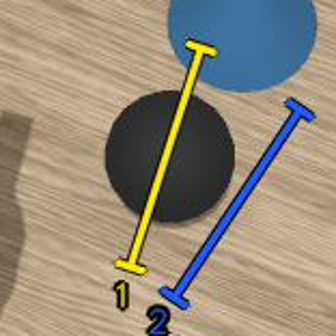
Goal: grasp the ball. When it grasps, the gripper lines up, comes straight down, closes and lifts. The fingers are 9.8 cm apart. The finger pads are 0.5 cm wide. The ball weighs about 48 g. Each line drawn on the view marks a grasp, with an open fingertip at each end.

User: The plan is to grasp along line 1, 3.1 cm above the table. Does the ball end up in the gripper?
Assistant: Yes.
